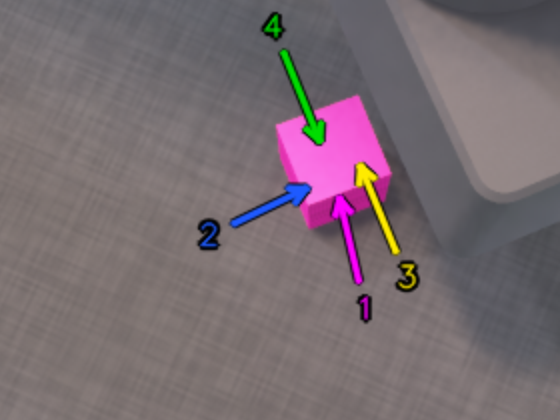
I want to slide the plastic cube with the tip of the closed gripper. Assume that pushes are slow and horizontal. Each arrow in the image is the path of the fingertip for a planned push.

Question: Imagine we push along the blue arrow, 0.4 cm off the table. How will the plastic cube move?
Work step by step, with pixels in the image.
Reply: The push goes from (233, 223) to (306, 188).
In the image, it goes mostly right.
The center of mass is at (332, 165). Projected to the push's height, it's at (332, 175).
The push's line passes through the center of mass.
Pushing right, through the center of mass, slides it with almost no turn.
Answer: It slides along with almost no turn.
